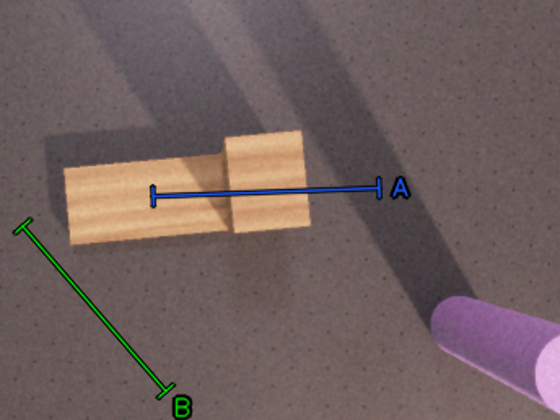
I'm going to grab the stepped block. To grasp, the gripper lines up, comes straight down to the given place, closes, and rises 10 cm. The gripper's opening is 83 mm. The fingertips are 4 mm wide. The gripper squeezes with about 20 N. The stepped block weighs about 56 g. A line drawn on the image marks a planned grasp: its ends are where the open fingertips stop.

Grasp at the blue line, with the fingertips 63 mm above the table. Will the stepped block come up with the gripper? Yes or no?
Yes
